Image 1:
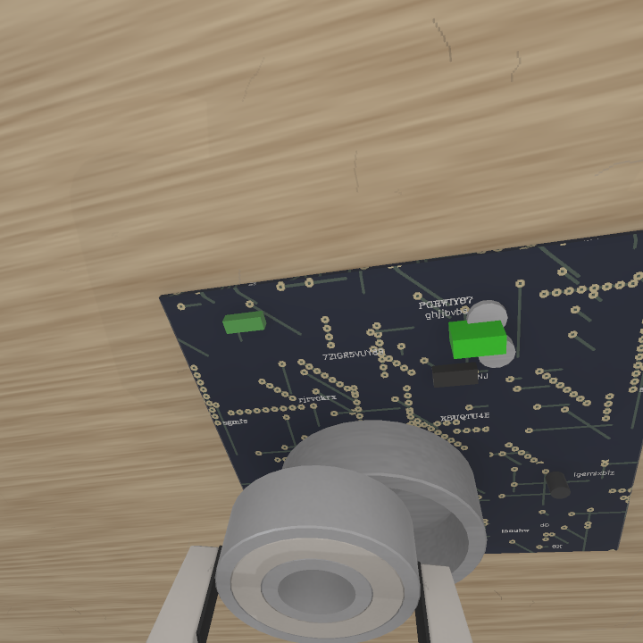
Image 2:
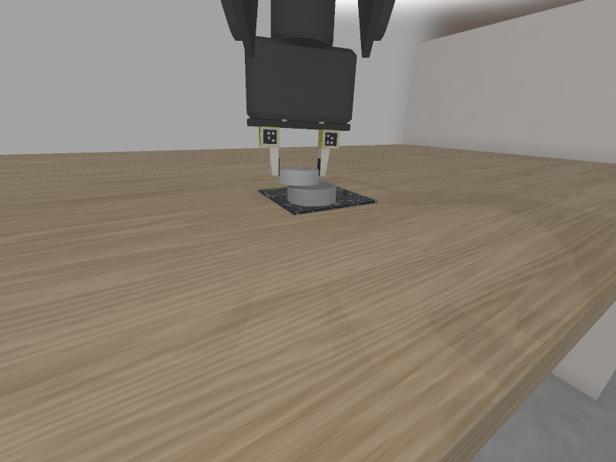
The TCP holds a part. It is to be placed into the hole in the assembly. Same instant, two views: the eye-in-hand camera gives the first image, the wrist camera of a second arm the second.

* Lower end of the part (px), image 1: [320, 529]
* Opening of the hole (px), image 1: [376, 544]
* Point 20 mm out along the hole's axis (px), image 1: [376, 642]
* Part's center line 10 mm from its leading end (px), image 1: [317, 573]
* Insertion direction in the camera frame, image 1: [0.09, -0.55, 0.83]
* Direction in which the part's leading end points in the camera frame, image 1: [0.06, -0.51, 0.86]
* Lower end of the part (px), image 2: [298, 182]
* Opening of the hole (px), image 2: [311, 184]
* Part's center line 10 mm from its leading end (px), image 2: [298, 172]
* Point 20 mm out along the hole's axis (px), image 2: [312, 164]
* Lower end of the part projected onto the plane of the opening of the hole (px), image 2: [298, 184]
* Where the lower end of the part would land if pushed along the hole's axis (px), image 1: [321, 524]

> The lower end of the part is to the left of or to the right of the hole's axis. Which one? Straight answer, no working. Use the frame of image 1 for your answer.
Left

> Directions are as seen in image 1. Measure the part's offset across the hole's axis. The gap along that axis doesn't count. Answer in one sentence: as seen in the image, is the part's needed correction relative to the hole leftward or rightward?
Its needed correction is rightward.

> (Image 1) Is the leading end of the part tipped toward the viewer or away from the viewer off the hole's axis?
Away

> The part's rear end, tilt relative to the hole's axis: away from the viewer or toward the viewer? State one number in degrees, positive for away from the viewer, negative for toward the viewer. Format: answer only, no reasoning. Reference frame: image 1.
-3

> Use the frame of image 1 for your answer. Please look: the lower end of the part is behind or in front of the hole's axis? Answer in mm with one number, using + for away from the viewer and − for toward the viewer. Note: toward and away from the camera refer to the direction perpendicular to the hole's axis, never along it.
-6

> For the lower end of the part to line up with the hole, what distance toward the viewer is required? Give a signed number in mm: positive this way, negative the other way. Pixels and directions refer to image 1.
-6

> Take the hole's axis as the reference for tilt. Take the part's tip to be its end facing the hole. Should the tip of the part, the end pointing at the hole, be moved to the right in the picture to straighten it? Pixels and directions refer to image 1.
Yes

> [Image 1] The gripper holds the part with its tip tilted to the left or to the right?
The tip is tilted to the left.

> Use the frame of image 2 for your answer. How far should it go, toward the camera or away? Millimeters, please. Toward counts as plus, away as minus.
+2 mm

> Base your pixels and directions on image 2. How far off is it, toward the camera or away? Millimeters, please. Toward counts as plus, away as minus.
-2 mm
